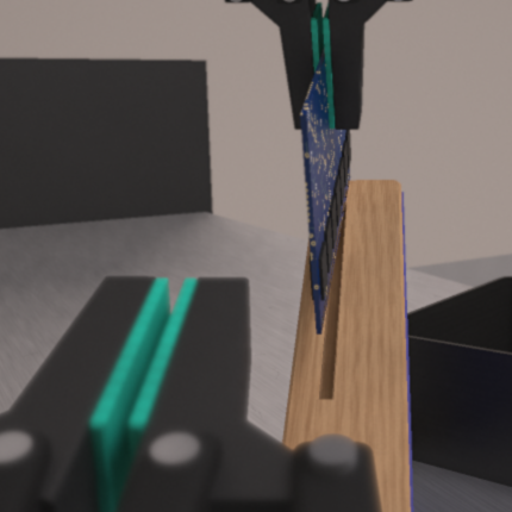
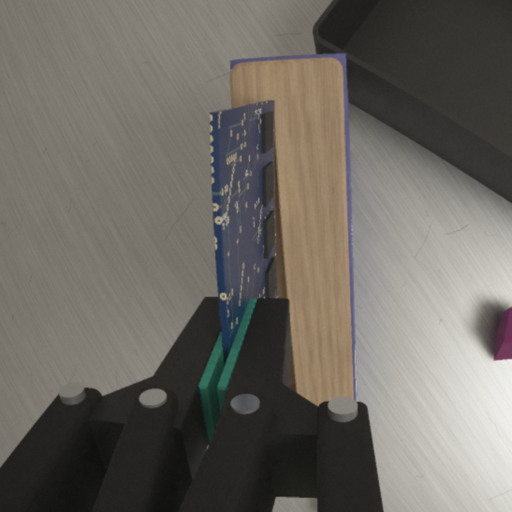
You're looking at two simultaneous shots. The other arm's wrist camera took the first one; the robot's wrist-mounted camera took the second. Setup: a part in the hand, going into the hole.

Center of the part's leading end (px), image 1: (335, 244)
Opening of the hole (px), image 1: (334, 286)
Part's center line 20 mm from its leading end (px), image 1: (333, 192)
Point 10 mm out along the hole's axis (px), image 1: (332, 263)
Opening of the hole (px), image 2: (278, 272)
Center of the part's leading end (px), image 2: (274, 262)
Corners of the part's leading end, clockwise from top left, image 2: (269, 108), (274, 108), (282, 391), (277, 391)
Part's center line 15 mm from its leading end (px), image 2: (267, 278)
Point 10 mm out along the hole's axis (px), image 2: (275, 285)
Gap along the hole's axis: 11.4 mm
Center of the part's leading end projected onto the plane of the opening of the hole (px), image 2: (278, 248)
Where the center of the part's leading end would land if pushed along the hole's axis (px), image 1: (337, 271)
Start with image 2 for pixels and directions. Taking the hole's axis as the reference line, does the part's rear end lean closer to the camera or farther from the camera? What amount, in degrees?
4 degrees closer
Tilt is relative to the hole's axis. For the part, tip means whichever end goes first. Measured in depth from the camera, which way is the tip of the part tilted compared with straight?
Away from the camera
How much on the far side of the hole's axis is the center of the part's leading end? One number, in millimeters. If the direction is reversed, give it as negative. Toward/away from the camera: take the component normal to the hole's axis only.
-8.4
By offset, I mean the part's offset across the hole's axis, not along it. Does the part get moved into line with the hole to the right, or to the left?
right
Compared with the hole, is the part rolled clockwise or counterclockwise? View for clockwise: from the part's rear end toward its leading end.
Clockwise
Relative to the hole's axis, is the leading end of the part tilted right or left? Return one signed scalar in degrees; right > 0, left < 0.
2
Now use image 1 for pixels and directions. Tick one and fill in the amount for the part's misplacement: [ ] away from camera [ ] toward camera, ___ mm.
Away from camera, 8.6 mm
